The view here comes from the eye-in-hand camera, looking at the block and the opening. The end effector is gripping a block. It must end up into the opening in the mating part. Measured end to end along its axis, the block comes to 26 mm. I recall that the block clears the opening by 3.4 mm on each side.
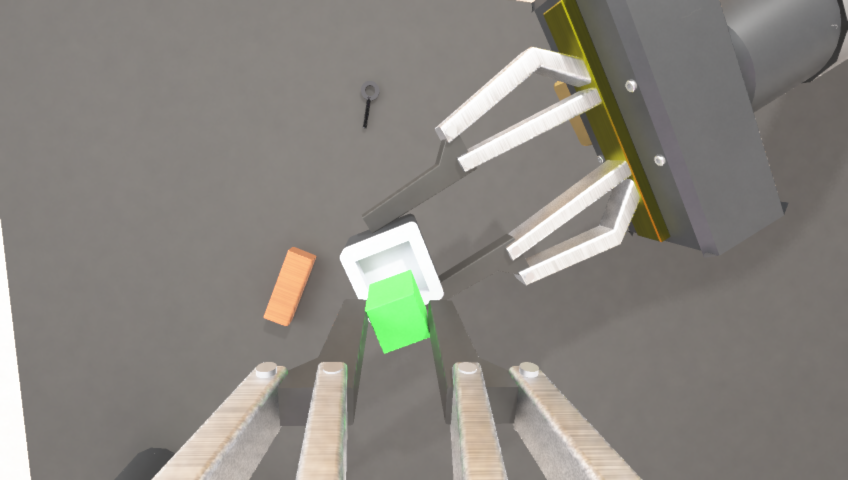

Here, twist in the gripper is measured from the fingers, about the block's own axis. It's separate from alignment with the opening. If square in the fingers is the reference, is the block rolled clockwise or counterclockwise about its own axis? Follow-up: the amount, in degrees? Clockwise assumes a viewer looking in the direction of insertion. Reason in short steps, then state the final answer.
Across its leading end, its midline runs from (377, 303) to (418, 288)
Square in the fingers, that would run from (376, 295) to (419, 295)
So it's rolled about 22° counterclockwise
Answer: Counterclockwise, 22°
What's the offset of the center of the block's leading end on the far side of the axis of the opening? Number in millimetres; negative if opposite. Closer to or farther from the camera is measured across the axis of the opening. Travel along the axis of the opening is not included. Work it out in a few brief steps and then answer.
Leading end at (398, 295), opening at (392, 276)
Gap along the axis ≈ 10.4 mm
Pushed straight in, it lands at (397, 286)
Its miss has a component of 10.1 px to the far side
Scale that way ≈ 2.27 px/mm
Offset = 10.1 / 2.27 = 4.4 mm
Answer: 4.4
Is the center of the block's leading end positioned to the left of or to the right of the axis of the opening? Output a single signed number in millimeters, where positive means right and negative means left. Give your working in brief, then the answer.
Leading end at (398, 295), opening at (392, 276)
Gap along the axis ≈ 10.4 mm
Pushed straight in, it lands at (397, 286)
Its miss has a component of 4.9 px right
Scale that way ≈ 2.41 px/mm
Offset = 4.9 / 2.41 = 2.0 mm
Answer: 2.0
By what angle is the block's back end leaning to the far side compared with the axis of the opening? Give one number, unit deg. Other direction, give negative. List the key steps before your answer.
Leading end at (398, 295)
20 mm back along its center line: (398, 317)
If it were straight, that would be at (398, 316)
The difference has a component of 0.6 px to the far side
At about 2.66 px/mm, that's 0.6 / 2.66 = 0.2 mm
Its back end leans asin(0.2 / 20) = 1° that way, so its leading end points to the near side
Answer: 1
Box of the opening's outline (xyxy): [354, 240, 429, 311]
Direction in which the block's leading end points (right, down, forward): [-0.07, -0.28, 0.96]
